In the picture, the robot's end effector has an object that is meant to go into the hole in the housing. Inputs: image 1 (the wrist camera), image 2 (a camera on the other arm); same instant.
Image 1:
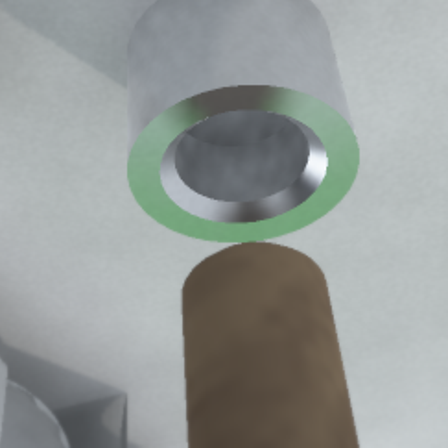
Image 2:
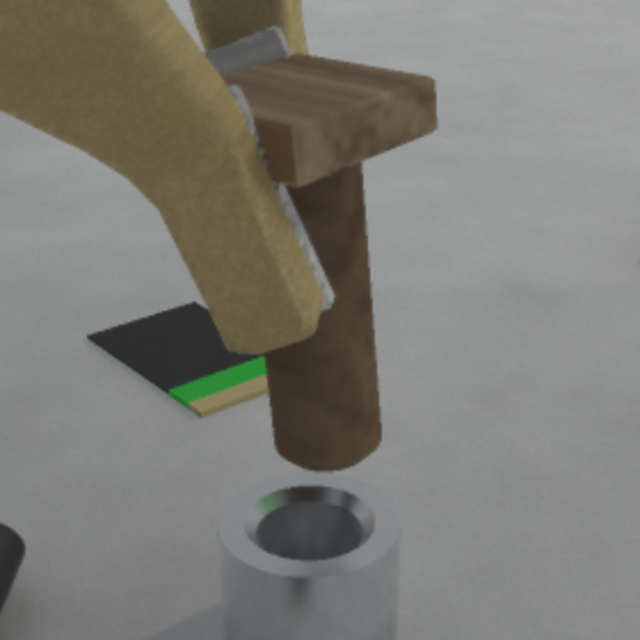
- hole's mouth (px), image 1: (243, 169)
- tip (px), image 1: (252, 279)
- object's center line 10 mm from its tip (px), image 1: (264, 379)
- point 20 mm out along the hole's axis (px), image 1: (267, 359)
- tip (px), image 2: (329, 449)
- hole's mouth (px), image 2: (309, 521)
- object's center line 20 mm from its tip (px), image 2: (315, 300)
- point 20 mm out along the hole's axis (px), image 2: (309, 380)
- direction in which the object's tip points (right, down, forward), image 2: [0.07, 0.90, 0.44]
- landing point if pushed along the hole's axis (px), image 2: (329, 523)
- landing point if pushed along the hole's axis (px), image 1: (241, 186)
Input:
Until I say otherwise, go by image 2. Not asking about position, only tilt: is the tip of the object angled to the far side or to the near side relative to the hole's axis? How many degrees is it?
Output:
0°
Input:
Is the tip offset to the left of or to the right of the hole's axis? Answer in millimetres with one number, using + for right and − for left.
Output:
+2.4
